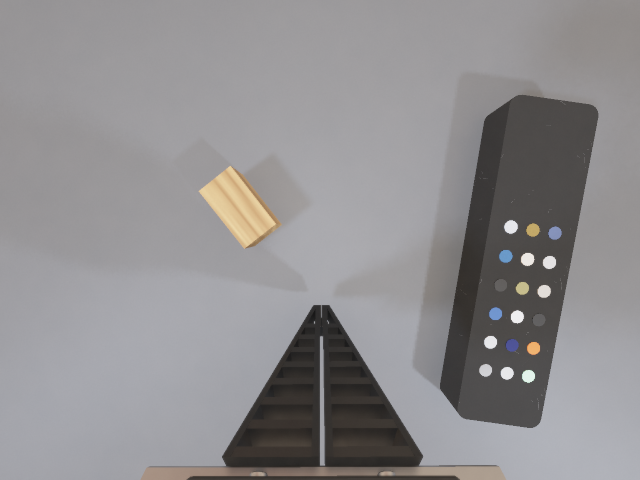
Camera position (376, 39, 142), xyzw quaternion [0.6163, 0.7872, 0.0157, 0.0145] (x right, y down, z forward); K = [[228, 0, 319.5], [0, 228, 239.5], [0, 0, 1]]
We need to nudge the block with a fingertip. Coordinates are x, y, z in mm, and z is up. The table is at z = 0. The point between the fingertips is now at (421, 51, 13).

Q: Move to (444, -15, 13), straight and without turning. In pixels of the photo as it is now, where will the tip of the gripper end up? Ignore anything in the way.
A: (200, 320)

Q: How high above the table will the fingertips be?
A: 13 mm

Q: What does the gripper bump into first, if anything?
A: Nothing
